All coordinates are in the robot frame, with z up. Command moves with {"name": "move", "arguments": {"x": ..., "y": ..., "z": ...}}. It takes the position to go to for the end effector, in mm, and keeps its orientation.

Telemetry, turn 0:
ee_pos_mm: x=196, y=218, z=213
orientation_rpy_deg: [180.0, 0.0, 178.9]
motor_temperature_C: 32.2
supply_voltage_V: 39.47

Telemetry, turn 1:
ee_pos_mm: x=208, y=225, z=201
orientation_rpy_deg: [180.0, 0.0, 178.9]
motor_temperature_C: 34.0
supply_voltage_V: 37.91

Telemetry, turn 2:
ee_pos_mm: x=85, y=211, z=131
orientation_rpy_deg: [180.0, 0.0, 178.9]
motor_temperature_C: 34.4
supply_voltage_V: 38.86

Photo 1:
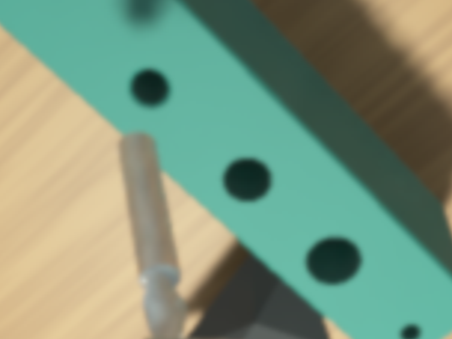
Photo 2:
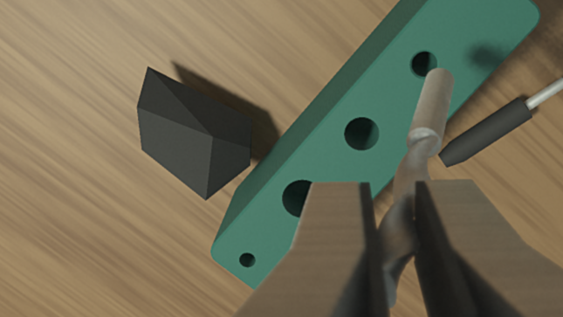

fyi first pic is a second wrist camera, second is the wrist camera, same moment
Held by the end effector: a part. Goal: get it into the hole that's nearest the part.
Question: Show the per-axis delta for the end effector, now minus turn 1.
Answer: x=-123, y=-14, z=-70

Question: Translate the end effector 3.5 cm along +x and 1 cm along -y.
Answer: {"name": "move", "arguments": {"x": 120, "y": 201, "z": 131}}

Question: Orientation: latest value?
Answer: [180.0, 0.0, 178.9]
